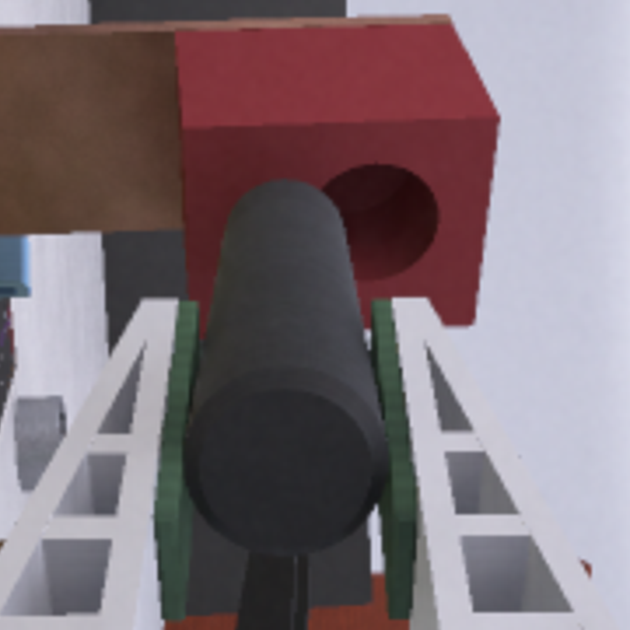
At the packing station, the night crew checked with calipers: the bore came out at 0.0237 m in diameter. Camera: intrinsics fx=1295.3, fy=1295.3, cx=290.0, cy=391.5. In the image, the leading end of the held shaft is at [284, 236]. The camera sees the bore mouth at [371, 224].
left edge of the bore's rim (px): [306, 240]
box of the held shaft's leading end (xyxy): [235, 188, 333, 284]
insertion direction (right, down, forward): [-0.10, -0.62, 0.78]
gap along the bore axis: 3 mm
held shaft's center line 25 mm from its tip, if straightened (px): [300, 320]
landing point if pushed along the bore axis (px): [282, 228]
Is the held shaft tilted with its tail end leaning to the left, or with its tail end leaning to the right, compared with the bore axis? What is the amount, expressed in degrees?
1 deg left
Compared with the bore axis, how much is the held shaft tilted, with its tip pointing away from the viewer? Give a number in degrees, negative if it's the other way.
19
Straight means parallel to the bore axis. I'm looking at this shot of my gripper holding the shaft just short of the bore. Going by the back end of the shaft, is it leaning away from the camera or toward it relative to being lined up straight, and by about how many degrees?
Toward the camera, 19°
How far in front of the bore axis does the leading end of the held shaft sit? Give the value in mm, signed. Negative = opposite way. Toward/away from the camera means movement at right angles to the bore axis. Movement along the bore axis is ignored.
4
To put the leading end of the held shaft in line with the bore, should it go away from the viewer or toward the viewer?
away
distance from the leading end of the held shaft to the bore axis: 16 mm
